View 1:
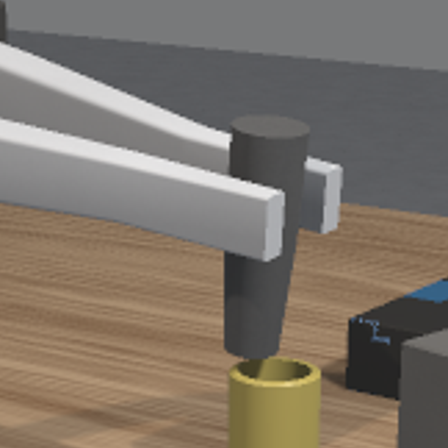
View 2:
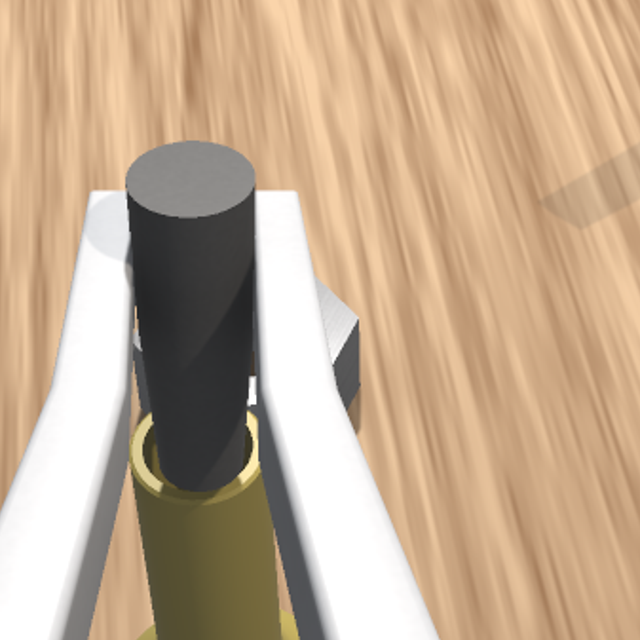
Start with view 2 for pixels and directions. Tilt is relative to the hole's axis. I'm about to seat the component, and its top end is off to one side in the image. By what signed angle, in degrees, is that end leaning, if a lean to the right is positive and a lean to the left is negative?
3.1°
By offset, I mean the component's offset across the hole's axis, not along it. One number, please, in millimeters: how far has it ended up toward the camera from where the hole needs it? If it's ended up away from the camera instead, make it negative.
+4 mm
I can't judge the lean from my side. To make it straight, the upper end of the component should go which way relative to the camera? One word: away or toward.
toward
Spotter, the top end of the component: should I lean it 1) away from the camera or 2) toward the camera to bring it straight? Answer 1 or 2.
2
